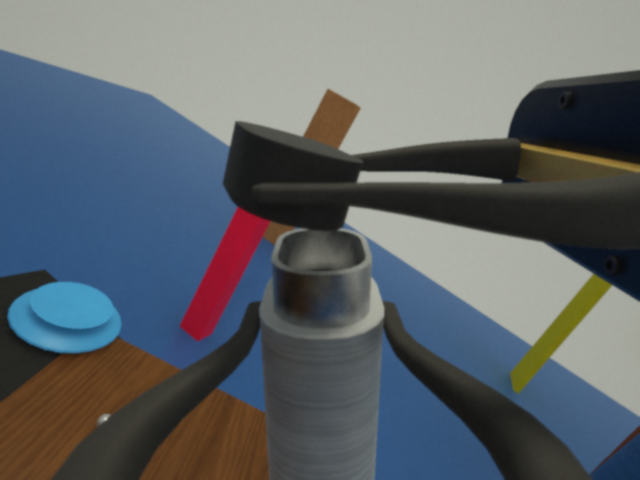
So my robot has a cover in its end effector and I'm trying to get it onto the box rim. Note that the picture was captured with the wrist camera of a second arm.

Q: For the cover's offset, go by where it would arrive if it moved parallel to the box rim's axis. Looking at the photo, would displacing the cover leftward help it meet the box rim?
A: No
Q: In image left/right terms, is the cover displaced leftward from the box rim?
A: Yes
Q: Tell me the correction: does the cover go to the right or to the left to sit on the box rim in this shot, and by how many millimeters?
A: To the right, 11.6 millimeters
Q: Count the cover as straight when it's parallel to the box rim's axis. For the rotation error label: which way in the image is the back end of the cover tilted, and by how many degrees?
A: Right, 16°
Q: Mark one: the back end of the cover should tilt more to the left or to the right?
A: left
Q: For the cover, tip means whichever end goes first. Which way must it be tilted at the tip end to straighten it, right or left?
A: right
